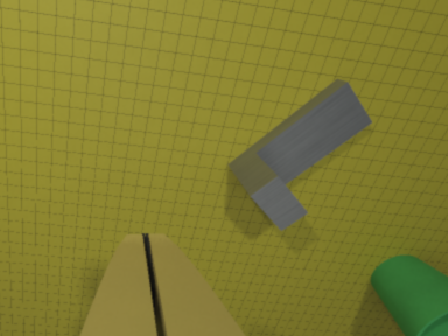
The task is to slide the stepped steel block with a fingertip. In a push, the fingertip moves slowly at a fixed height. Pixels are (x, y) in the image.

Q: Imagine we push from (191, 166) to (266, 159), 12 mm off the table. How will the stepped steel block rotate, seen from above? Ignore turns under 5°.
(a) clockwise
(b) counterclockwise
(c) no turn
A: b
